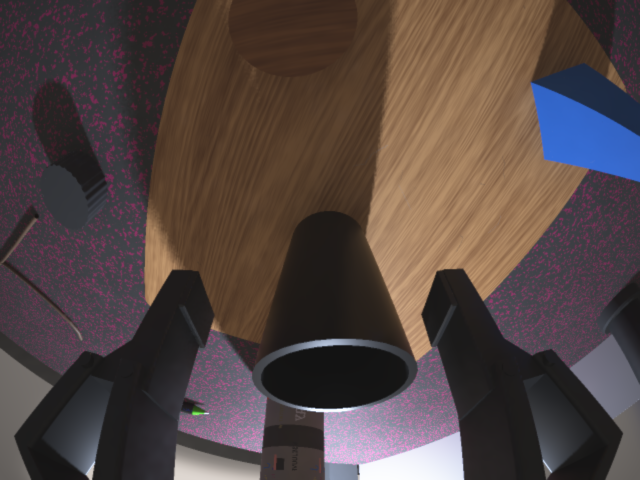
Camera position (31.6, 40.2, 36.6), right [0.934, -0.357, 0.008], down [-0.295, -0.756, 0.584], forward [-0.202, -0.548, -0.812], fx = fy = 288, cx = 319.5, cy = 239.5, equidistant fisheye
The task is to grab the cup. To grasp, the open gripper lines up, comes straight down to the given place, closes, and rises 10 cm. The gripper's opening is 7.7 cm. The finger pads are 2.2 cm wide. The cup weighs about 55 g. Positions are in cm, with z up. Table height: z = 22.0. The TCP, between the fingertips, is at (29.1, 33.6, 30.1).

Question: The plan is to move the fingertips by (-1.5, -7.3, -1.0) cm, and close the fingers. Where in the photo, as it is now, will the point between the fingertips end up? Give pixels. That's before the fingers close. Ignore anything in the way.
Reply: (339, 372)

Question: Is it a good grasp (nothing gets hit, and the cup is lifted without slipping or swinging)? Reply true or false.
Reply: false

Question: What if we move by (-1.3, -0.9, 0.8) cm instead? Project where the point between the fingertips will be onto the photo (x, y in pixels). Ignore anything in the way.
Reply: (291, 338)

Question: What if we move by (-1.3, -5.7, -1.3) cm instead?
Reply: (334, 354)

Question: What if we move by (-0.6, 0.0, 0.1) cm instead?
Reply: (302, 303)

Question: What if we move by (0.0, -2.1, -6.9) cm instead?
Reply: (331, 230)
